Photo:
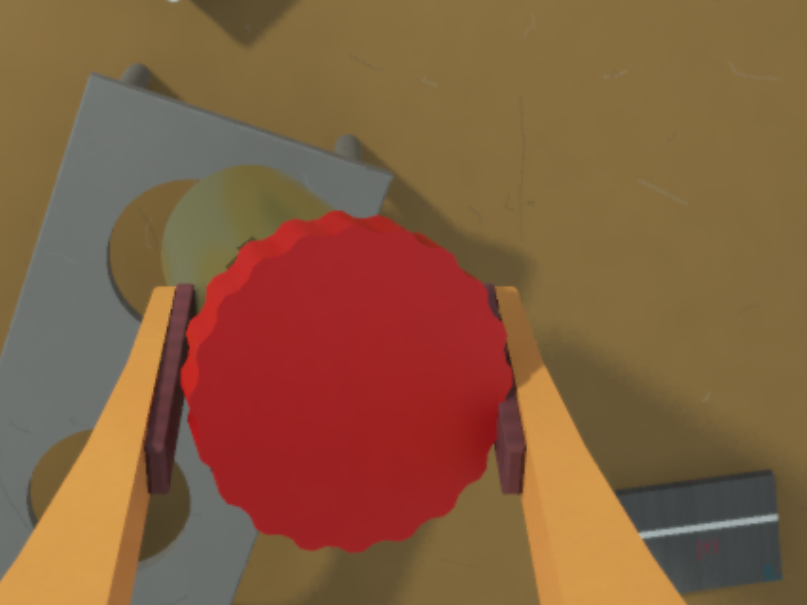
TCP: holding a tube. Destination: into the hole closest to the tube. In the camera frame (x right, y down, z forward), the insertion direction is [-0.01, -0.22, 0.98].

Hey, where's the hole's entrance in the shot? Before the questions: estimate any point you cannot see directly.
[192, 261]
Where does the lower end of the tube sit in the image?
[247, 249]
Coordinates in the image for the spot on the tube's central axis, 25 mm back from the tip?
[278, 289]
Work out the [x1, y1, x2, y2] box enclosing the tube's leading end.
[169, 172, 322, 325]
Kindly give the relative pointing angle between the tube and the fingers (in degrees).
24.4
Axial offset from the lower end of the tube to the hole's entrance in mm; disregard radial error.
25 mm
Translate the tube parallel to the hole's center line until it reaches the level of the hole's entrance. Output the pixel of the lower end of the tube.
[256, 195]
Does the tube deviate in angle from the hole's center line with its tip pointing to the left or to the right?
Left
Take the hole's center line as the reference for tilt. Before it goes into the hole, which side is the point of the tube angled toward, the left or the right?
It's angled toward the left.
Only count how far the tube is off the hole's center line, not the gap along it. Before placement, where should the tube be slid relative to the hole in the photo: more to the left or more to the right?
It should be slid more to the left.
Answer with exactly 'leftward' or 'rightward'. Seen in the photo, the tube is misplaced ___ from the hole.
rightward
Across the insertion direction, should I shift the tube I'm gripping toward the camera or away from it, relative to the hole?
I should shift it away from the camera.
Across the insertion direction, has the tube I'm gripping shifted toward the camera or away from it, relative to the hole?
It has shifted toward the camera.
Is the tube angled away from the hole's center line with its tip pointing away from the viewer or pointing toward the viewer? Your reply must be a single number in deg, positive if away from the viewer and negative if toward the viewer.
+11.8
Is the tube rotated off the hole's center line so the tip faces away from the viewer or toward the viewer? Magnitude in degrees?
11.8° away
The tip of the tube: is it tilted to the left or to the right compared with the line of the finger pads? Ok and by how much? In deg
13.0° left
